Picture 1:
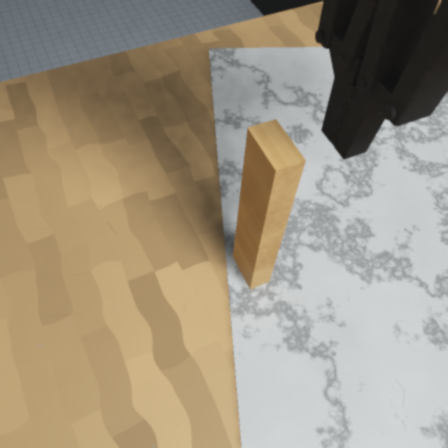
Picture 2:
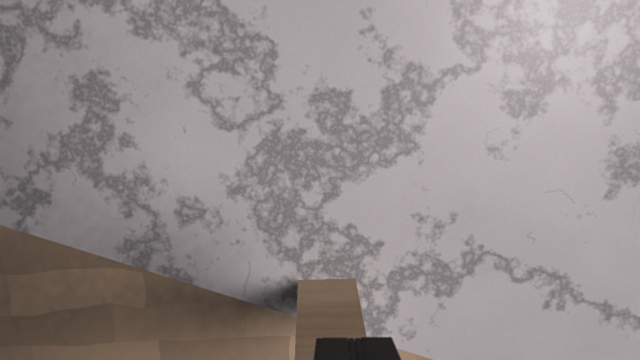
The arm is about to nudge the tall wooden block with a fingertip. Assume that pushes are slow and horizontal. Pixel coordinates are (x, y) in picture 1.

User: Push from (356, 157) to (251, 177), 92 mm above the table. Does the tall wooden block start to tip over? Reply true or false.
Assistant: true
